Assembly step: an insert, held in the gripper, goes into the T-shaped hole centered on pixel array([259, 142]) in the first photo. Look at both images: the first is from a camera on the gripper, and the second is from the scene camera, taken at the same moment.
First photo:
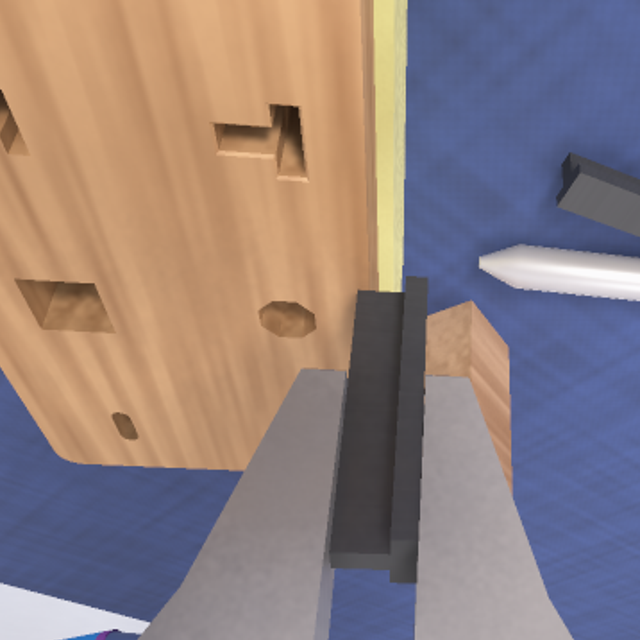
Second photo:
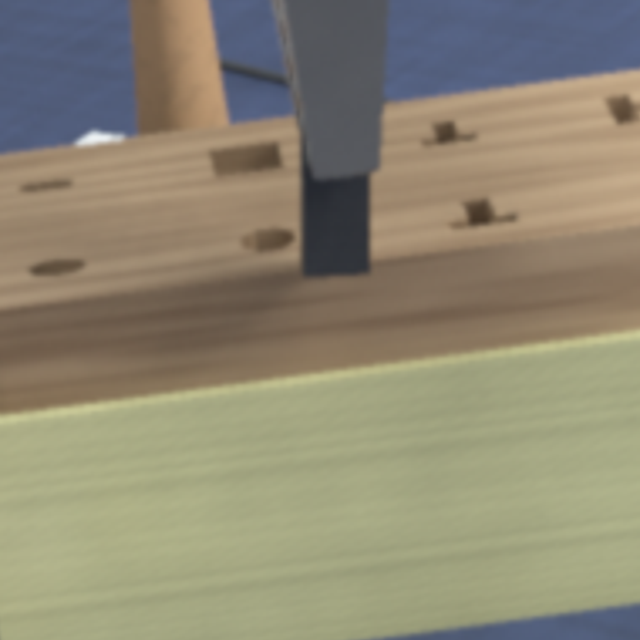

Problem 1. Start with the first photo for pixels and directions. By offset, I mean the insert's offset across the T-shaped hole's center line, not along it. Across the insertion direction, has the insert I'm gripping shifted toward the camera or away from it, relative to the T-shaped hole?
It has shifted away from the camera.

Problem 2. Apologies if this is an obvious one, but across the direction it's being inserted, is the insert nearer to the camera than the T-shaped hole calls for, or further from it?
further

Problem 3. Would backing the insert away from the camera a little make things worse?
Yes

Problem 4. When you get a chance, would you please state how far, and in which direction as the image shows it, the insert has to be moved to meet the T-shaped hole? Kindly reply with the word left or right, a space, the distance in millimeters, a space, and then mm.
left 18.3 mm

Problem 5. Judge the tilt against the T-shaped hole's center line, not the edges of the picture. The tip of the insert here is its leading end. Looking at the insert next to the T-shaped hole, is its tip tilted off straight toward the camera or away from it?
Its tip is tilted off away from the camera.
